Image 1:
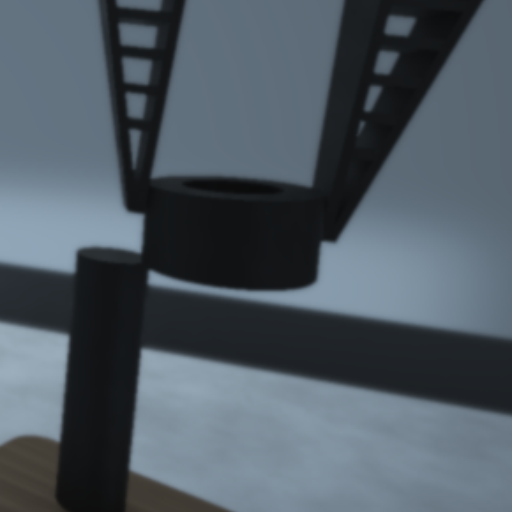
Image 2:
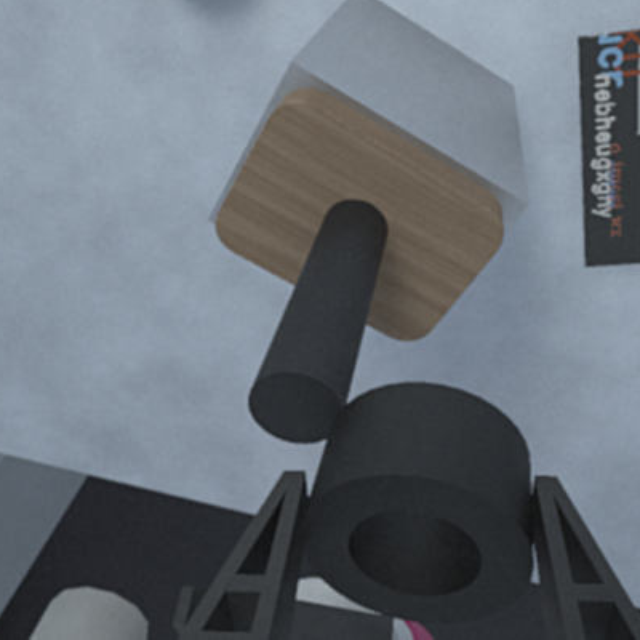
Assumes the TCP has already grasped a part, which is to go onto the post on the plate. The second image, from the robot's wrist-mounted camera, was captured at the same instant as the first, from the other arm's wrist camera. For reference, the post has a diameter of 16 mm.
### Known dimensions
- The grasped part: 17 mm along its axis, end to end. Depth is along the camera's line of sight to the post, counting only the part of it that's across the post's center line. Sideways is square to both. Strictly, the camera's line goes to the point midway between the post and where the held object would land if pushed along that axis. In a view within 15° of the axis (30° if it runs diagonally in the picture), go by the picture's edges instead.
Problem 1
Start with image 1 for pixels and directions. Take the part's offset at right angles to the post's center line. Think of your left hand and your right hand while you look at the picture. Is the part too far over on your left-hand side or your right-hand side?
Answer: It's too far over on the right-hand side.

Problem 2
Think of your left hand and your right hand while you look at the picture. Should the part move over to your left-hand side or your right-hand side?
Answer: It should move over to the left-hand side.

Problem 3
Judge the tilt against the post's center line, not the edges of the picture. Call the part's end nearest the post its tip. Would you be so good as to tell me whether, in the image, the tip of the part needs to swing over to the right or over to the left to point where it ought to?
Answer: It needs to swing 2° over to the left.

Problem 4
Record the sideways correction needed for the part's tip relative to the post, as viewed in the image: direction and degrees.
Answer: Left, 2°

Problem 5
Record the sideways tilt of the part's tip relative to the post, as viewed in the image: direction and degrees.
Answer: Right, 2°

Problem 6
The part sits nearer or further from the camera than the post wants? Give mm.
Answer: Nearer, 4 mm.
